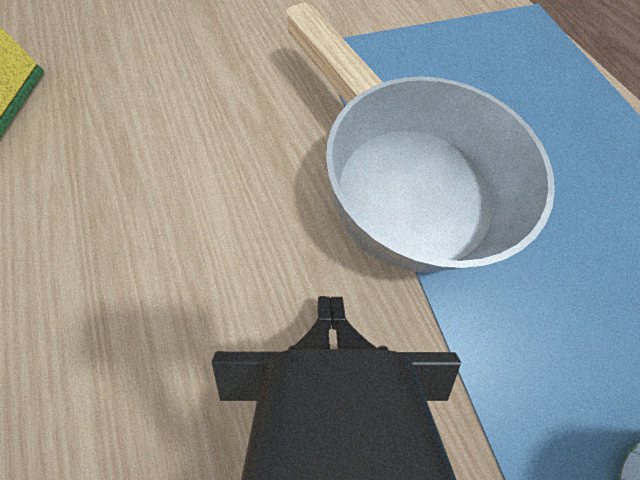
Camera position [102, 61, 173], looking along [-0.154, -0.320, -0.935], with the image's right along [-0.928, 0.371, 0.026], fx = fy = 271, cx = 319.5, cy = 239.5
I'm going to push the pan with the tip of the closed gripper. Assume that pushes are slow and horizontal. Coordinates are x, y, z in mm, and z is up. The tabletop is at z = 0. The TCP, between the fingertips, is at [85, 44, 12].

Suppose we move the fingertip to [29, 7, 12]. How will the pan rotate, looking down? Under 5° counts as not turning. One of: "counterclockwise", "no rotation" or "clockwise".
no rotation
